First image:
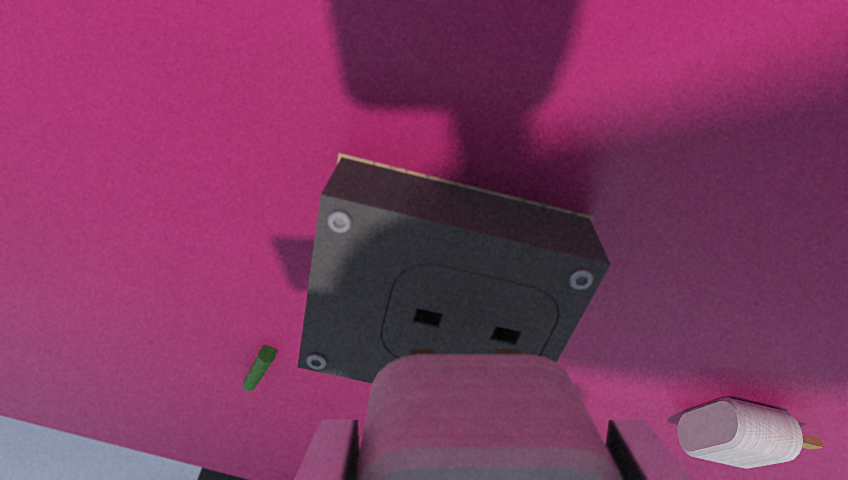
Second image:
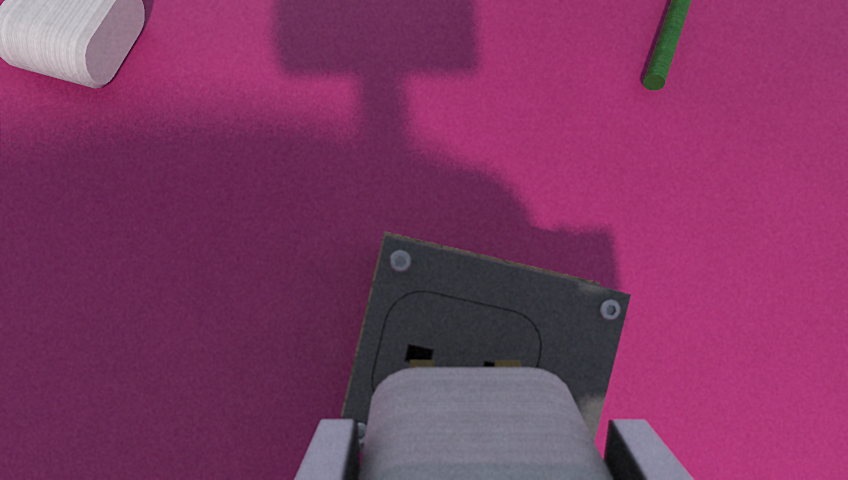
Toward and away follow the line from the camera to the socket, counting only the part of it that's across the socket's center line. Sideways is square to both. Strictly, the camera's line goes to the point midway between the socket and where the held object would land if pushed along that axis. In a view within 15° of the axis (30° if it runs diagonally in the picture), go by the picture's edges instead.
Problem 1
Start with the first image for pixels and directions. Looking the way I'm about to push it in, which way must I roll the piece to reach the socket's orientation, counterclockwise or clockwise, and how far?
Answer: Clockwise, 14°.
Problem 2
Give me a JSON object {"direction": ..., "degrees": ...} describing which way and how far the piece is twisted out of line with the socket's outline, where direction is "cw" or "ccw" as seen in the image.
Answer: {"direction": "ccw", "degrees": 14}
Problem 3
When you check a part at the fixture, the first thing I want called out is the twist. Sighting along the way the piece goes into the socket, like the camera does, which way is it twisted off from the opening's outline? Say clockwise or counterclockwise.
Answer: counterclockwise
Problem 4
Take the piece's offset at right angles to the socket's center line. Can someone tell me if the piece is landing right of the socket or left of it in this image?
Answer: It's landing left of it.
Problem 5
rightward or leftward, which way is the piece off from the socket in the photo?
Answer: leftward
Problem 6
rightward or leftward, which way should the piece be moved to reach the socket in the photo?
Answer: rightward
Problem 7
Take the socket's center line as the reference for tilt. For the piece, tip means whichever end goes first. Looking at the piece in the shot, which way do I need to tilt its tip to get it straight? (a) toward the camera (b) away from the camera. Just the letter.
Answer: a
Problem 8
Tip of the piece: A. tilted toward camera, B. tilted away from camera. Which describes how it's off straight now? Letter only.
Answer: B
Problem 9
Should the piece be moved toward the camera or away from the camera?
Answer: toward the camera
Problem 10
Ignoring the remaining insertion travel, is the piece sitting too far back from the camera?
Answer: Yes.
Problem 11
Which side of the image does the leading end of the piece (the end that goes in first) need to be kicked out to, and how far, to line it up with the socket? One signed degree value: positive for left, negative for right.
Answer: -5°
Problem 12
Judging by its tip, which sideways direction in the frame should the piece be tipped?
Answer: Right
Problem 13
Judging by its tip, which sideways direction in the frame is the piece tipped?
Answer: Left
